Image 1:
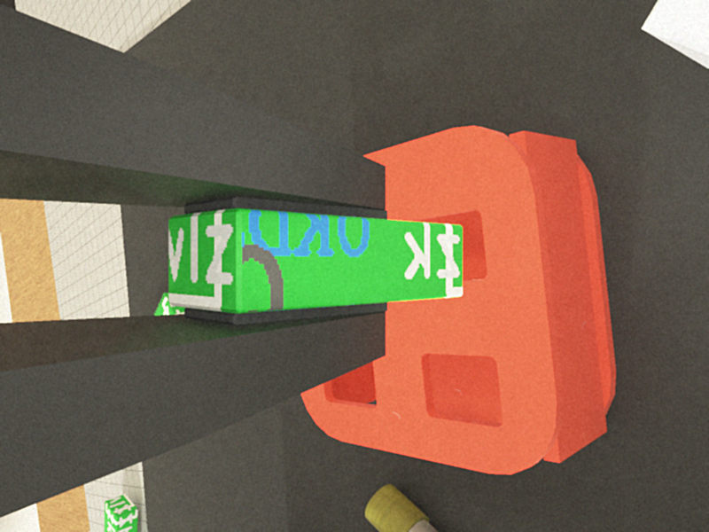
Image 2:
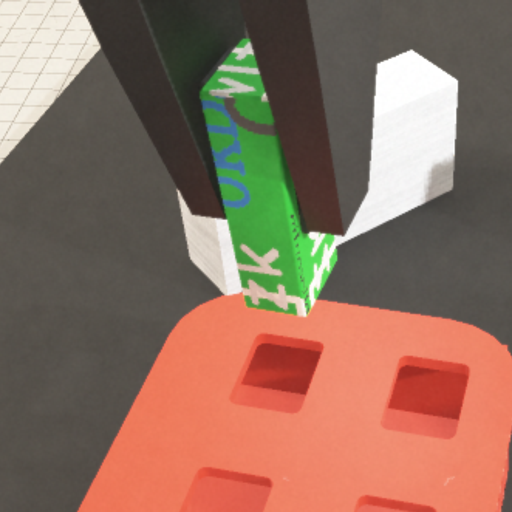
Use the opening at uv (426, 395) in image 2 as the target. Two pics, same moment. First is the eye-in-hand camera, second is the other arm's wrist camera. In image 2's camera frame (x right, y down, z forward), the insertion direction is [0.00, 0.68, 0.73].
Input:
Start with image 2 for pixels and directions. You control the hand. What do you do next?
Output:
Swing the held block's rear end 3° to the right, pivoting on its leading end. Turn it 5° anticlockwise, as seen from its rear end. Shift the held block 23 mm to the right and 13 mm nearer to the camera. Then guide it straight in.
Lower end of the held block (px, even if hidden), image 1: (423, 260)
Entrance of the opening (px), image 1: (459, 388)
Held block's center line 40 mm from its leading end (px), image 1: (210, 260)
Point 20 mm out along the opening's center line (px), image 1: (390, 414)
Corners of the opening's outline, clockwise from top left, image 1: (420, 353), (496, 356), (503, 428), (427, 416)
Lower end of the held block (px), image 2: (292, 283)
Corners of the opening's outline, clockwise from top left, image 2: (400, 354), (471, 365), (454, 440), (378, 428)
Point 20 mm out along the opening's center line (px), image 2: (429, 313)
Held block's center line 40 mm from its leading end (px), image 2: (257, 75)
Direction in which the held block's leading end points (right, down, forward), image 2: [0.06, 0.70, 0.71]
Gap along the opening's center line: 16 mm
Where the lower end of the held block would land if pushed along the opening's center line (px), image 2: (298, 346)
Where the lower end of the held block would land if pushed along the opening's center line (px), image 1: (476, 255)
